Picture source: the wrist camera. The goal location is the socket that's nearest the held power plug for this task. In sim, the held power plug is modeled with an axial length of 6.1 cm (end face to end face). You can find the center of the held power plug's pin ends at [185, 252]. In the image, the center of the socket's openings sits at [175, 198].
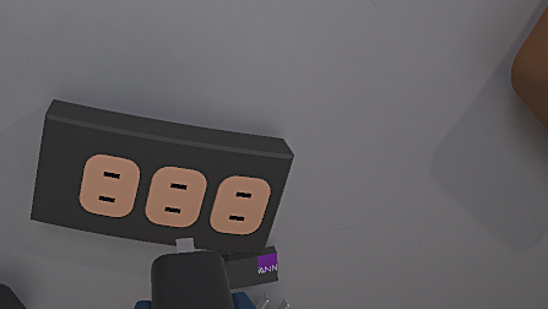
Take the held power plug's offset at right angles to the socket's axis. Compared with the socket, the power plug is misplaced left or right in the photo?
Right
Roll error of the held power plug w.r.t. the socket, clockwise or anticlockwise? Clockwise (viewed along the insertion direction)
anticlockwise
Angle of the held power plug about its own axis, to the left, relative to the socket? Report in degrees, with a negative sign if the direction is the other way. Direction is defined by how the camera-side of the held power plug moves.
16
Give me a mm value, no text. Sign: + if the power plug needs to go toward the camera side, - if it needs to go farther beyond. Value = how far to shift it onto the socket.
3.5
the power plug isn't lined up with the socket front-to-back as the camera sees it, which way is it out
back, away from the camera
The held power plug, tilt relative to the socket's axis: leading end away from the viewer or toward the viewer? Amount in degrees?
away, 2°
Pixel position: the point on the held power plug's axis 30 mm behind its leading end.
[190, 299]
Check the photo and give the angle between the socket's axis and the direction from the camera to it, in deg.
29°
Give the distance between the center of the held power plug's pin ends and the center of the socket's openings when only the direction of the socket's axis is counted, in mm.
38.7 mm
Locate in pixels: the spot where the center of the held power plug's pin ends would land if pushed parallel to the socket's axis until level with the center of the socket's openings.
[179, 204]
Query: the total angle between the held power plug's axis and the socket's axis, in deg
2°
